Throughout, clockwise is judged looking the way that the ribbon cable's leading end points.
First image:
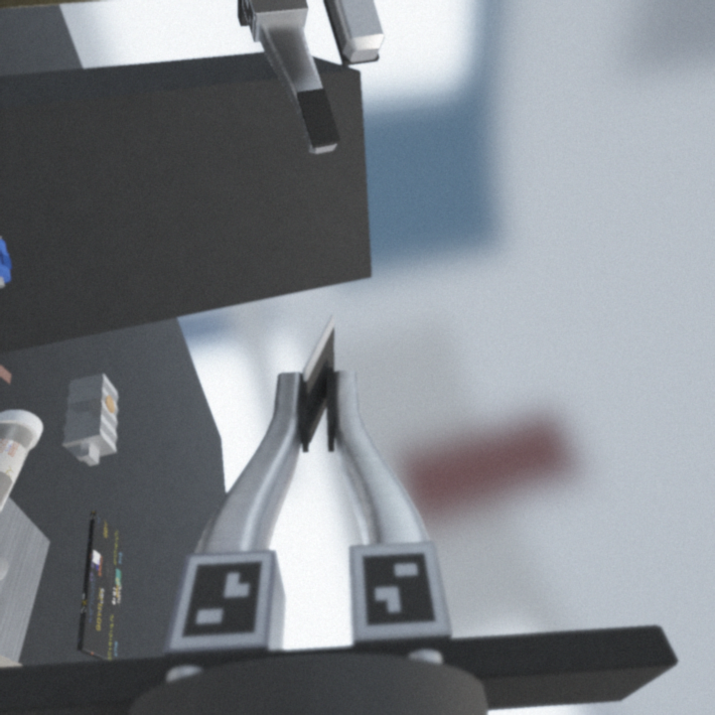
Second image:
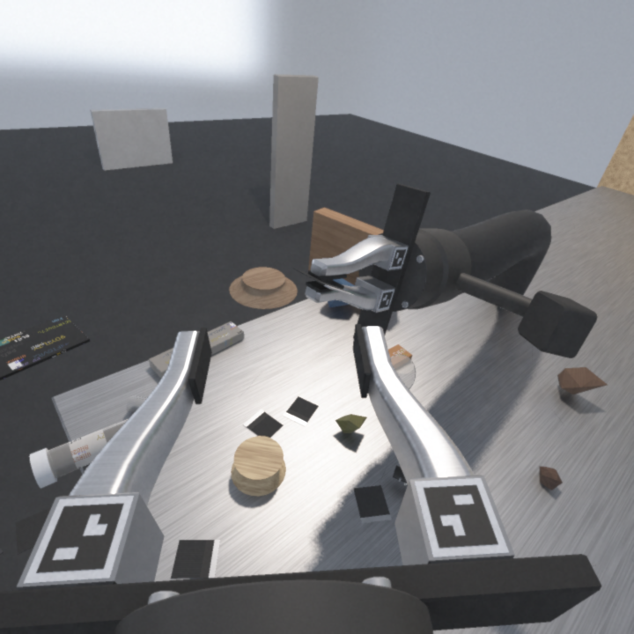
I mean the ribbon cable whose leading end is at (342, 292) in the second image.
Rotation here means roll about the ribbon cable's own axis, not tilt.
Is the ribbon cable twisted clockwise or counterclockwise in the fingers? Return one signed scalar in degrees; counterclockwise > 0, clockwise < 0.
17.4

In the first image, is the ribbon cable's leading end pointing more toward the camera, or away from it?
toward
